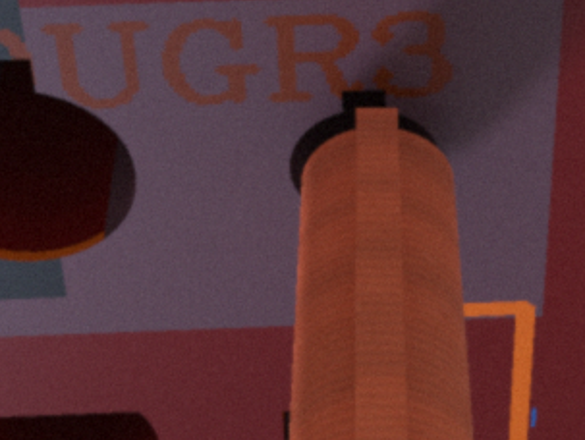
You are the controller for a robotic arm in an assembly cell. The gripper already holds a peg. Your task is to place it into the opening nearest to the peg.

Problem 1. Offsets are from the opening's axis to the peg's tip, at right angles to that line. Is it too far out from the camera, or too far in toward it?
Too far in toward the camera, 1 mm.
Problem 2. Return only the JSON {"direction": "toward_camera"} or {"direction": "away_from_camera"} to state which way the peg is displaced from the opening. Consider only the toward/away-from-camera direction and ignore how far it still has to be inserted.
{"direction": "toward_camera"}
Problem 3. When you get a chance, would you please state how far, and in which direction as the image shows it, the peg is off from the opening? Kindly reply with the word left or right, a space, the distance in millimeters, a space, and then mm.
right 1 mm
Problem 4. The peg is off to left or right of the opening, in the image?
Right
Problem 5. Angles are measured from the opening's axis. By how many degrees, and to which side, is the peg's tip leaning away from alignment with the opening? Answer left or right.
2.6 degrees, right
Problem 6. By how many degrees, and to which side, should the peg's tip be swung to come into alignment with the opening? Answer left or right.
2.6 degrees, left
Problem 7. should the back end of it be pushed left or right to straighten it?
right
